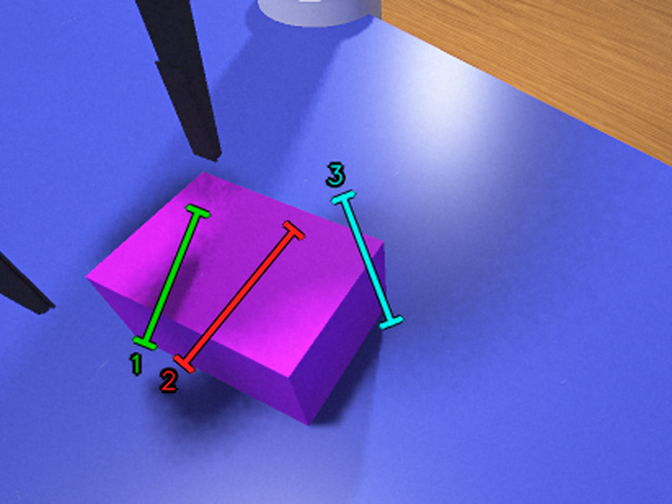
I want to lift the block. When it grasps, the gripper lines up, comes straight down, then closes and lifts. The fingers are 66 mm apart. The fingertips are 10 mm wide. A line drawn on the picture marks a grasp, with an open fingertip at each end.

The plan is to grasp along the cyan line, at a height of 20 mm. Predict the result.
It slips out as the fingers close.
